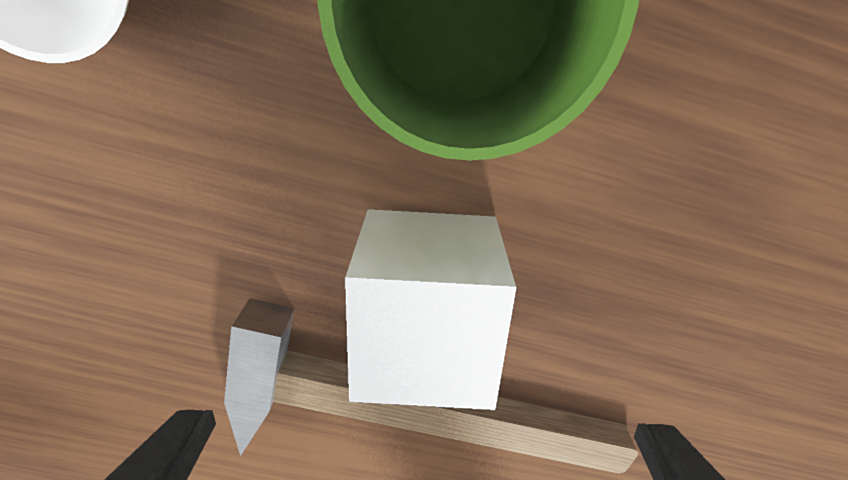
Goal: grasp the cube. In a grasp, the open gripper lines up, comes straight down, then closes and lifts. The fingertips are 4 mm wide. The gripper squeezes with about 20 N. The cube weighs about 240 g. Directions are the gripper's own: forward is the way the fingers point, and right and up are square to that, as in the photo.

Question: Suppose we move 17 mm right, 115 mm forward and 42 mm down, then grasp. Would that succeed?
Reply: No

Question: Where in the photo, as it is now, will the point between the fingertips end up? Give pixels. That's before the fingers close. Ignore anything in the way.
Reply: (464, 287)

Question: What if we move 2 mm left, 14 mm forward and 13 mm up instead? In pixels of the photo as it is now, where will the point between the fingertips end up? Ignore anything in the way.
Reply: (417, 326)

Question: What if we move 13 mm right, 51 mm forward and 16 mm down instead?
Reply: (468, 330)
